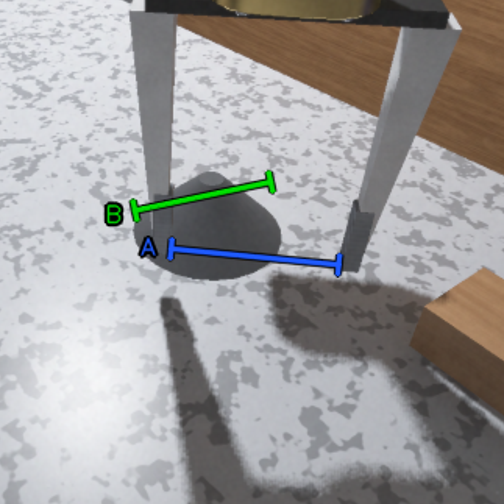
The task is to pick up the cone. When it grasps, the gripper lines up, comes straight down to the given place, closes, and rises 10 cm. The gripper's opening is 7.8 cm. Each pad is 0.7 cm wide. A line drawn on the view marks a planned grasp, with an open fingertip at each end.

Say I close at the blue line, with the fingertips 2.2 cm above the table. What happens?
The fingers miss it, and close on air.
